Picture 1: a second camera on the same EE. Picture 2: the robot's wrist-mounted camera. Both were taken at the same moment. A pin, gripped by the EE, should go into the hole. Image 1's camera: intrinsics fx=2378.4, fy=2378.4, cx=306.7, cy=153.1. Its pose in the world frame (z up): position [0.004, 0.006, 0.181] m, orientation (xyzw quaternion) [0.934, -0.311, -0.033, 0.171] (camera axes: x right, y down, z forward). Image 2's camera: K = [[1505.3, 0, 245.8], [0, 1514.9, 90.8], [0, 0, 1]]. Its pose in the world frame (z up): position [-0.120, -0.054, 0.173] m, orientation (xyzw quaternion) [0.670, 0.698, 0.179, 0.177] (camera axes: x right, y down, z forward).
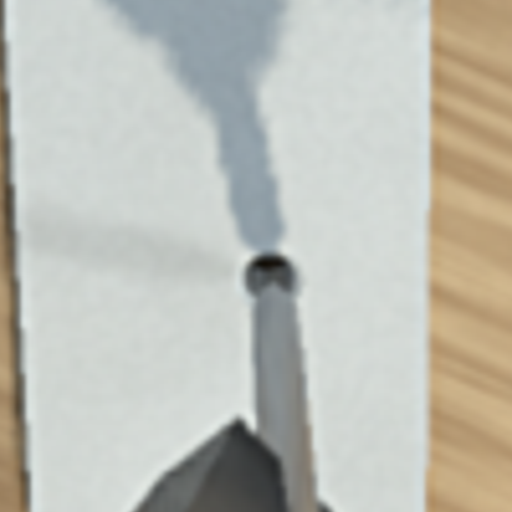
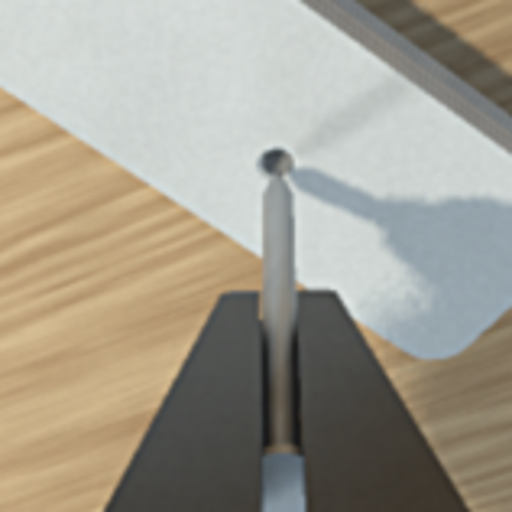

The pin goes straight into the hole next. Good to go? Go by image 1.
Yes. It's lined up and straight, so push it straight in.
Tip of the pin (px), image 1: [272, 285]
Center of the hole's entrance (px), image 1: [269, 280]
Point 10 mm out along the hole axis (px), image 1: [274, 340]
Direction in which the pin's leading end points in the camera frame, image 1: [-0.04, -0.34, 0.94]
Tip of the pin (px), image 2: [277, 171]
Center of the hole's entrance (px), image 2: [277, 165]
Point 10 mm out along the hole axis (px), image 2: [278, 215]
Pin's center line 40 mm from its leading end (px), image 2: [281, 414]
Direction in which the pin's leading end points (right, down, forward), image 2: [0.01, -0.48, 0.87]
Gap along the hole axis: 1.1 mm
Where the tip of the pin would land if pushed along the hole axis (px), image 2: [277, 166]
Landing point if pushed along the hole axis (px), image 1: [271, 279]
